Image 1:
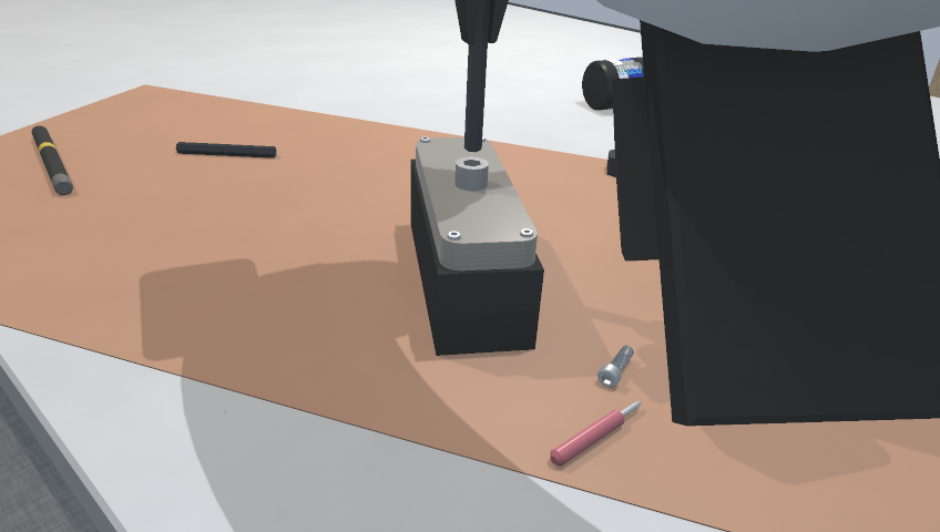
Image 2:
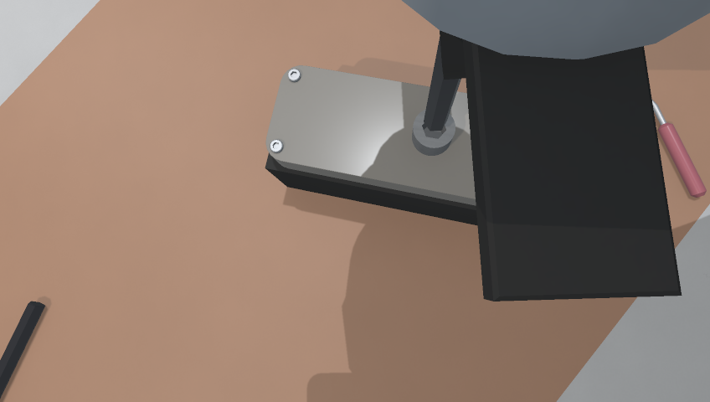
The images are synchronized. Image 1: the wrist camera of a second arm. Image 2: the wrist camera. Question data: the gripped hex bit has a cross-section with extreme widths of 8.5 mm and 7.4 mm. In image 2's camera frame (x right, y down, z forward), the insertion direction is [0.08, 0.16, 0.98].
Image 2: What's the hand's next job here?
Turn the gripped hex bit 14° clockwise, as seen from its top. Then slide it straight in.
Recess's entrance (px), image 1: (472, 163)
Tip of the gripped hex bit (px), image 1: (472, 149)
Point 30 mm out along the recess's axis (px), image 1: (475, 101)
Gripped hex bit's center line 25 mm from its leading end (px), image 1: (475, 97)
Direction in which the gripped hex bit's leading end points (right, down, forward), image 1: [-0.05, 0.86, 0.51]
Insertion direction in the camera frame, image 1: [-0.05, 0.86, 0.51]
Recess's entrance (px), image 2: (434, 127)
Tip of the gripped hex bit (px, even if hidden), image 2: (435, 121)
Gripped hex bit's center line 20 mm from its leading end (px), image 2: (440, 100)
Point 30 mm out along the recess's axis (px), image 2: (442, 96)
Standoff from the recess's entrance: 6.7 mm
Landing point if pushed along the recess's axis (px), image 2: (433, 127)
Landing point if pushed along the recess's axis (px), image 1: (472, 162)
